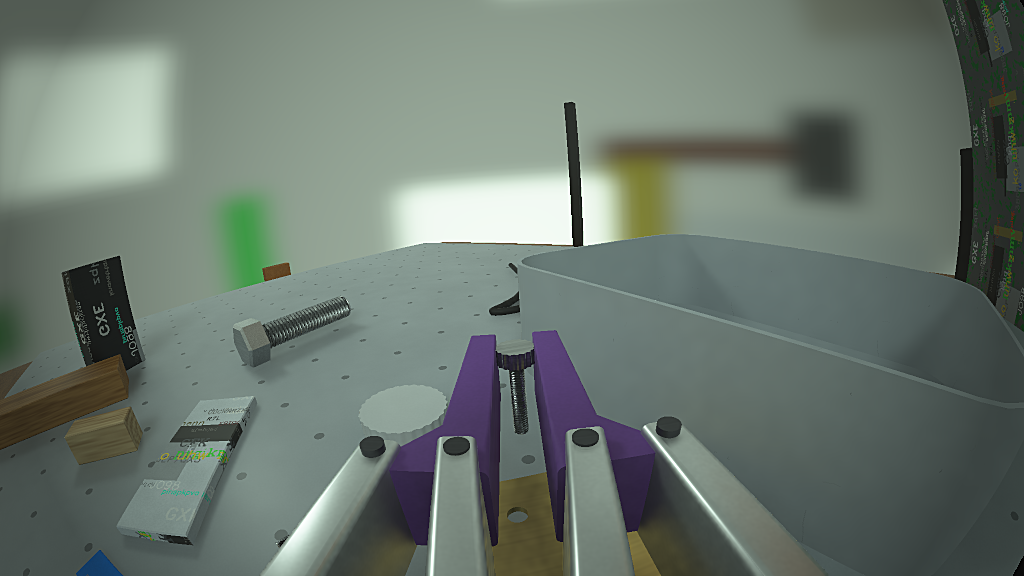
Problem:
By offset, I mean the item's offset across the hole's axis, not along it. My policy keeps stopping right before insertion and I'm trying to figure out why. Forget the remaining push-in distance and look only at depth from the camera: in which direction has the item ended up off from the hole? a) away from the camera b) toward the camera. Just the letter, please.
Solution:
a
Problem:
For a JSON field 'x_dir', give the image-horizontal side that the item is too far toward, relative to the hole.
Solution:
right
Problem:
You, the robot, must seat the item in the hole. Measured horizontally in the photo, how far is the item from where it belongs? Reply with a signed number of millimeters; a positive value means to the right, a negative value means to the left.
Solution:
+3 mm
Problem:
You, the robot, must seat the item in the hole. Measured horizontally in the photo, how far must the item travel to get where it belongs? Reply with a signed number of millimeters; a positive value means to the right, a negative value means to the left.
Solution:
-3 mm
